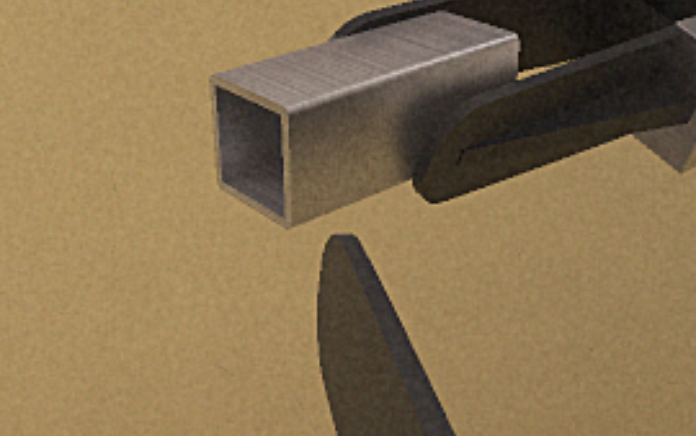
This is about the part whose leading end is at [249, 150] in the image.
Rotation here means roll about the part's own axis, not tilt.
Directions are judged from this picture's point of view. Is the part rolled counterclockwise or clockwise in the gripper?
counterclockwise
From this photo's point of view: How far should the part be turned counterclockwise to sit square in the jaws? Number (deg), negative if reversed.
-19
